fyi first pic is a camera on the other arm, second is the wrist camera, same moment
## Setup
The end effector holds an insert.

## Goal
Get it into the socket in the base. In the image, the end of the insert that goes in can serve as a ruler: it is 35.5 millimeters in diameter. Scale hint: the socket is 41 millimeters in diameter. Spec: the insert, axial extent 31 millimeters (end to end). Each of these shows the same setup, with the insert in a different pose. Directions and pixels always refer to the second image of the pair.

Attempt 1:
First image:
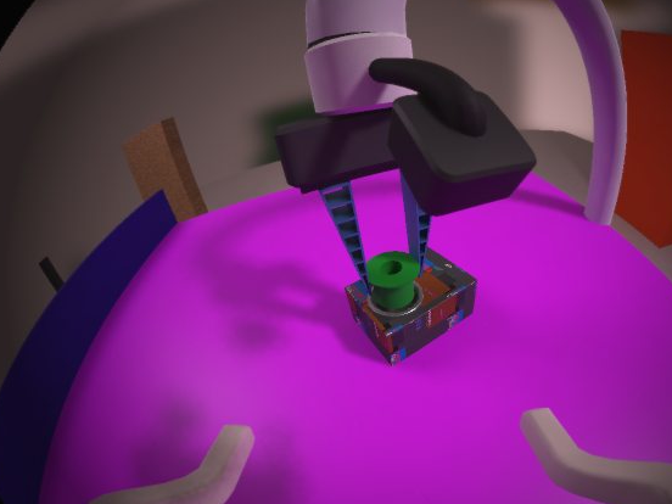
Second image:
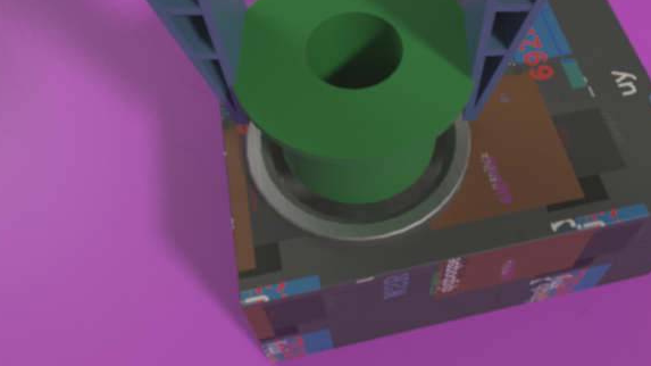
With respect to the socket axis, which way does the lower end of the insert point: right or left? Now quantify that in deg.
0.0°
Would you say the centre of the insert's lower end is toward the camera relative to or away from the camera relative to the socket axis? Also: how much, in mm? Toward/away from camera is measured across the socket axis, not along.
0.0 mm
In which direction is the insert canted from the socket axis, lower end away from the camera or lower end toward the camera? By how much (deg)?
0.0°
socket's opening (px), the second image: (358, 133)

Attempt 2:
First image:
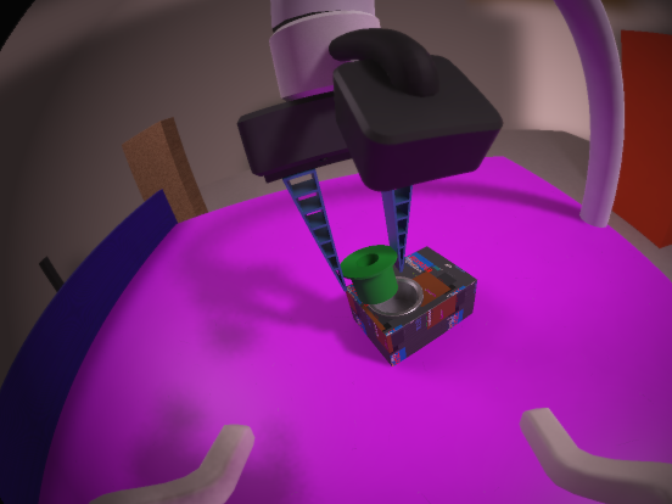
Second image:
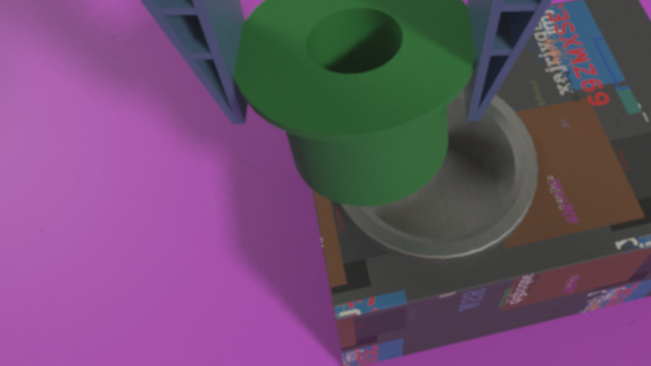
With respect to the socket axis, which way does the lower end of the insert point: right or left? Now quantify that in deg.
5.4° right
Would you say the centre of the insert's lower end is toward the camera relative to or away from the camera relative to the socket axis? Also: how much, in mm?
4.7 mm toward
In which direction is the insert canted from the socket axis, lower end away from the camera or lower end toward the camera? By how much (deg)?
8.3° toward
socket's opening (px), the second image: (434, 157)

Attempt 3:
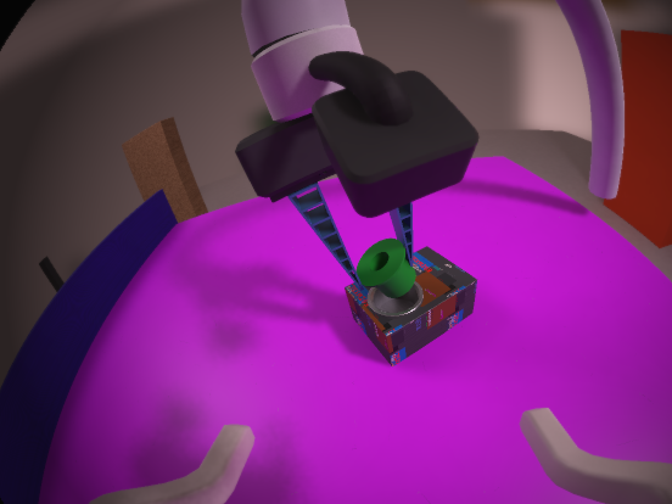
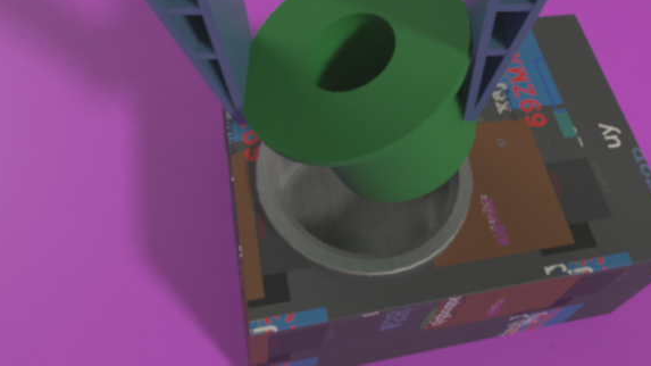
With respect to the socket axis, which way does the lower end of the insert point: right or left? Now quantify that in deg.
26.9° right
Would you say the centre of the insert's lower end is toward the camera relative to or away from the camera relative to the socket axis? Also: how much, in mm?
5.8 mm away
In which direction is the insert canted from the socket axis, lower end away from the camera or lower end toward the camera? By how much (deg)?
7.7° away
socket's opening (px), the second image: (366, 168)

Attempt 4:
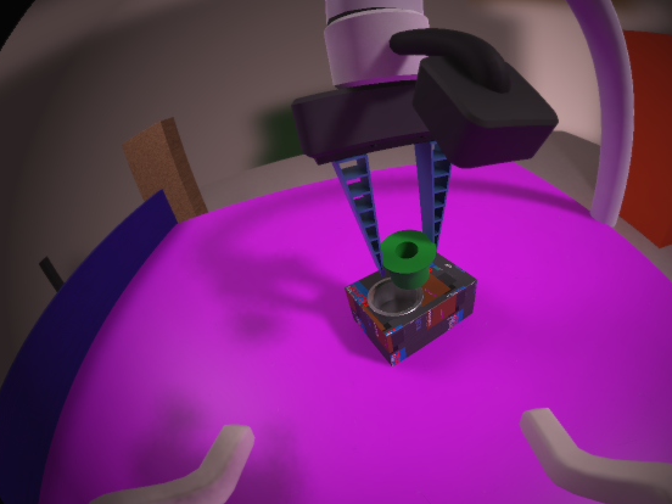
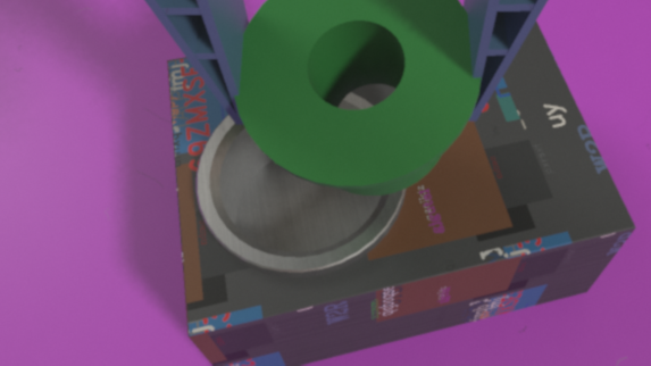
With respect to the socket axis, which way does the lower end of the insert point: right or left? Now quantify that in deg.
7.4° right
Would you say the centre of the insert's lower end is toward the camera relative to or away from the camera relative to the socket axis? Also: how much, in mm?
2.4 mm away
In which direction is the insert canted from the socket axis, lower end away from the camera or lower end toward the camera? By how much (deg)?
10.5° away
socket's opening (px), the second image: (302, 169)
